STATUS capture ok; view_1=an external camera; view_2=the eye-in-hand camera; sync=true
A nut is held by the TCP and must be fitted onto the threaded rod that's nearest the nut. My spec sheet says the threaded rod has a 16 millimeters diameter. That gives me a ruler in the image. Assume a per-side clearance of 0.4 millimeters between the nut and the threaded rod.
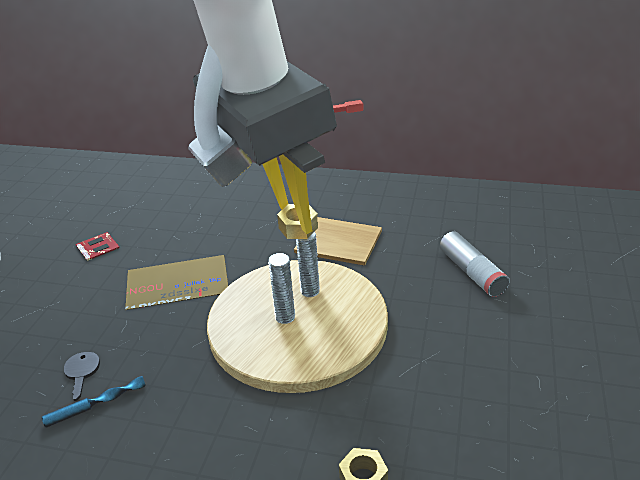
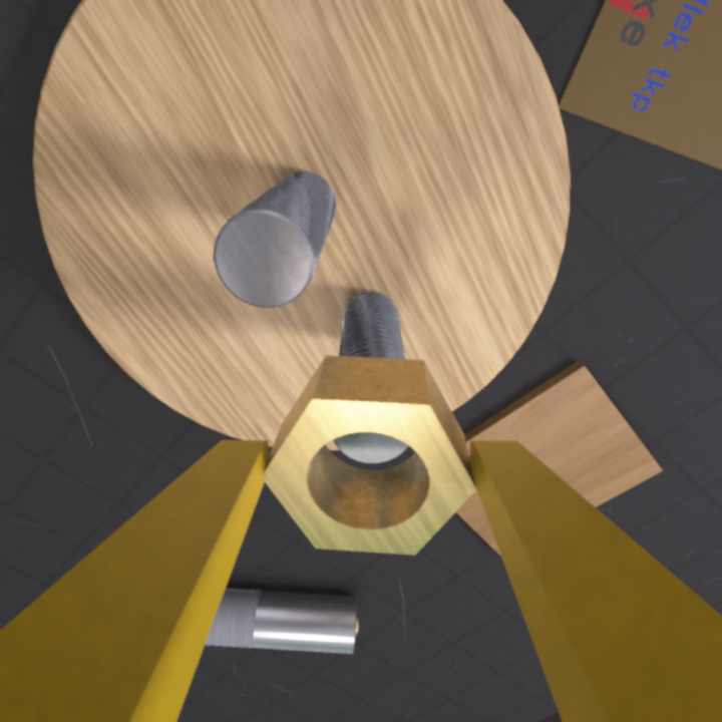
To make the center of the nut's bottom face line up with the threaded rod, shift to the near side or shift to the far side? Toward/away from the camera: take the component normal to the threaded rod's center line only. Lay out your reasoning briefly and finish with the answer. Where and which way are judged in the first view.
The first view: leading end at [298, 228], threaded rod at [305, 234]
The second view: leading end at [371, 428], threaded rod at [372, 431]
Let g be the gap along the axis, d the offset away from the first view's camera, and s the offset to the right in the first view
s ≈ -5.2 mm
In the first view it looks 4.7 mm out along the axis: 0.82 g + 0.57 d = 4.7
In the second view it looks -0.1 mm across the axis (right is positive): 0.9 d - 0.44 s = -0.1
Solving: g = 7.6 mm, d = -2.7 mm
Answer: Far side
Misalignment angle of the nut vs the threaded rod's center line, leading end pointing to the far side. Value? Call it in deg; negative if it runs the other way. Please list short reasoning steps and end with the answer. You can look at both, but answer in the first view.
Leading end at [298, 228]
10 mm back along its center line: [297, 217]
If it were straight, that would be at [297, 217]
The difference has a component of 0.4 px to the near side
At about 0.75 px/mm, that's 0.4 / 0.75 = 0.5 mm
Its back end leans asin(0.5 / 10) = 3° that way, so its leading end points to the far side
Answer: 3
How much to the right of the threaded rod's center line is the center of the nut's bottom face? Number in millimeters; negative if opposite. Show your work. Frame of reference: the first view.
Leading end at [298, 228], threaded rod at [305, 234]
Gap along the axis ≈ 7.6 mm
Pushed straight on, it lands at [299, 236]
Its miss has a component of 6.9 px left
Scale that way ≈ 1.32 px/mm
Offset = 6.9 / 1.32 = 5.2 mm
Answer: -5.2
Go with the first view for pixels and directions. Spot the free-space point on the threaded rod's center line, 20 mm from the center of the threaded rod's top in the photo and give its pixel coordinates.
[304, 212]
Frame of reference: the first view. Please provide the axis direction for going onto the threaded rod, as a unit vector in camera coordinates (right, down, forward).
[0.05, 0.81, 0.58]
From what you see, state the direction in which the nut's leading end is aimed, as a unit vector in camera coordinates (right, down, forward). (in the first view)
[0.05, 0.78, 0.62]
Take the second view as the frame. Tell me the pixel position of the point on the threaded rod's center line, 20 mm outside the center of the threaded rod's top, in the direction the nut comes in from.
[373, 510]
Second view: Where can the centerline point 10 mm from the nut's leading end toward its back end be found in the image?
[369, 466]
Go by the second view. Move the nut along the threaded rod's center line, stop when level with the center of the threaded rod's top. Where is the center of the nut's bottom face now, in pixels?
[371, 403]
